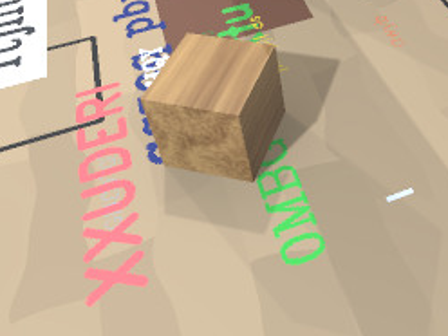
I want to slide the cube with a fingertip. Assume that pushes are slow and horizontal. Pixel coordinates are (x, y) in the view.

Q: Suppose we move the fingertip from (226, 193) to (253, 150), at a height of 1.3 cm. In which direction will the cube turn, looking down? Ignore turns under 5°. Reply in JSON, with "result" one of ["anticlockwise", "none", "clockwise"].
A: {"result": "anticlockwise"}
